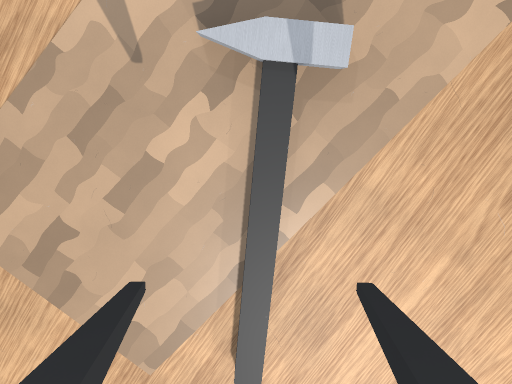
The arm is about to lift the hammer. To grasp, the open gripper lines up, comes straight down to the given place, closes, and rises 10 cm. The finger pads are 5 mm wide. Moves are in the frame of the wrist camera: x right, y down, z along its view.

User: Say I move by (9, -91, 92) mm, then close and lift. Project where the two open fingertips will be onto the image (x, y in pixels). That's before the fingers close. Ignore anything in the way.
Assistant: (199, 112) and (333, 113)

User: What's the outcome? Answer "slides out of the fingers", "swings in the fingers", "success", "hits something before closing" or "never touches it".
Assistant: success

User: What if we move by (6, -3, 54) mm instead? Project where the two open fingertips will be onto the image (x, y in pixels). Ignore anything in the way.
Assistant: (184, 256) and (342, 257)

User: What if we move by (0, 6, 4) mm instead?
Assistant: (148, 298) and (354, 299)

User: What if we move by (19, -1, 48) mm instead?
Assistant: (206, 261) and (368, 262)

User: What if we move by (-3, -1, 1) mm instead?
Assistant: (138, 282) and (348, 283)
